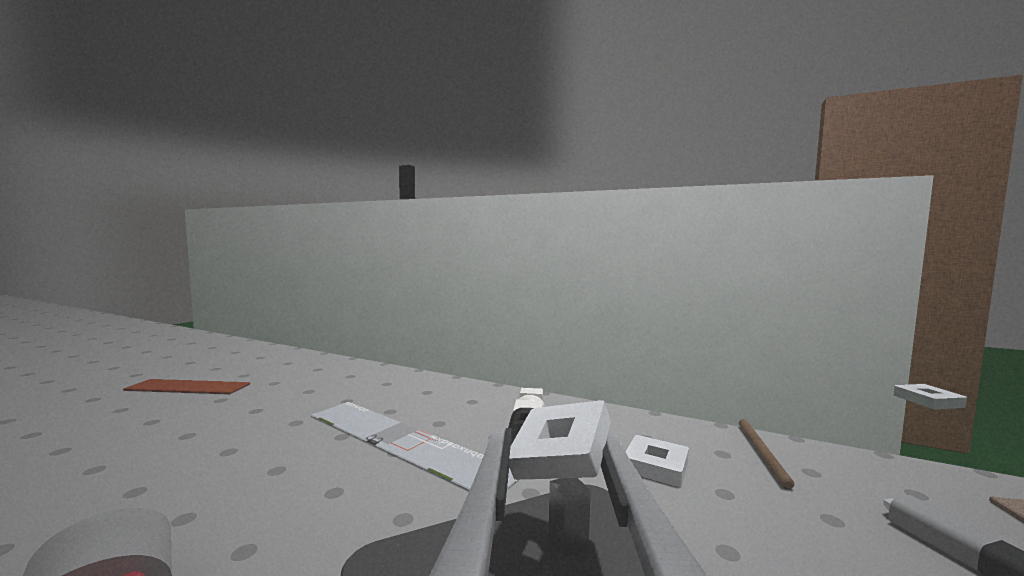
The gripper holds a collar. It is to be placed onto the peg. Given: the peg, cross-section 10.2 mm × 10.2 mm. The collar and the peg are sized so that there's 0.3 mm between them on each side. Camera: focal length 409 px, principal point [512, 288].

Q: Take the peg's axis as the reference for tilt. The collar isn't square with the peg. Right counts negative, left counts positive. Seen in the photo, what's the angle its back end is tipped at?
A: 19°
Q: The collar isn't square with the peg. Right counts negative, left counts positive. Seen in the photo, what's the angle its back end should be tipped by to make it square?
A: -19°
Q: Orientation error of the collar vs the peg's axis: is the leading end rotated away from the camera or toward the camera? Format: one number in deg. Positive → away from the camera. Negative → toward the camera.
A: 8
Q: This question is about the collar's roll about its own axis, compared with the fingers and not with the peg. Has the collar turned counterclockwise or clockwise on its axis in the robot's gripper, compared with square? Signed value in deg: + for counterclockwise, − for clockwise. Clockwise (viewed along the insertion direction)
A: -19
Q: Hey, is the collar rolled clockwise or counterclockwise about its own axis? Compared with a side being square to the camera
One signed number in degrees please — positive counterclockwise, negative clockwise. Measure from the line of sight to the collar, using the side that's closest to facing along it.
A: -27
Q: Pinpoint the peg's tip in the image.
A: [569, 485]
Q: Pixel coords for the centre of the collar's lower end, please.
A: [564, 449]
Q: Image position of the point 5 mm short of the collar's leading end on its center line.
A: [559, 436]
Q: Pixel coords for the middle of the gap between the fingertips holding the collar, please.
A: [553, 438]
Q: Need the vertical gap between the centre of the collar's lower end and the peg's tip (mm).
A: 13.0 mm
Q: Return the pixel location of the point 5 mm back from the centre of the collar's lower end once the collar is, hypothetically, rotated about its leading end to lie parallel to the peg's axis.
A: [564, 435]
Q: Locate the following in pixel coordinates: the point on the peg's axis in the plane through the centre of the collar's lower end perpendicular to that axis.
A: [570, 449]
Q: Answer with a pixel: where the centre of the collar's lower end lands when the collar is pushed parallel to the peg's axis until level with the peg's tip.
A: [563, 484]
